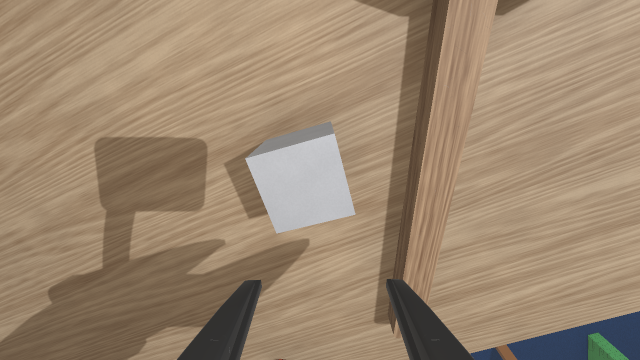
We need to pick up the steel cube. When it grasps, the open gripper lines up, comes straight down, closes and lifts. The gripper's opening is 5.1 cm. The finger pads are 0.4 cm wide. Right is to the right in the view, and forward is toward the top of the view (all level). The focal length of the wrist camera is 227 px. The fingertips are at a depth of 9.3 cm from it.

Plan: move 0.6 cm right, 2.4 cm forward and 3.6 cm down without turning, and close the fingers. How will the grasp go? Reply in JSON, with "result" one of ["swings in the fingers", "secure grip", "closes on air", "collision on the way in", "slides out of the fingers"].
{"result": "collision on the way in"}

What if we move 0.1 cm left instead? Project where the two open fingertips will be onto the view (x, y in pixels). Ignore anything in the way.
(259, 282) and (383, 282)

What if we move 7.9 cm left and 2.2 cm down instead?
(117, 247) and (217, 246)

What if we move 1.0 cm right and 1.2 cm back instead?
(288, 304) and (407, 303)

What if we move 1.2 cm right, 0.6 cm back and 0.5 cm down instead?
(293, 285) and (409, 285)

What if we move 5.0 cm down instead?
(281, 219) and (364, 218)

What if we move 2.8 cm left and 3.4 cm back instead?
(209, 338) and (318, 338)

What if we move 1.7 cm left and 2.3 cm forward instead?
(211, 235) and (347, 234)
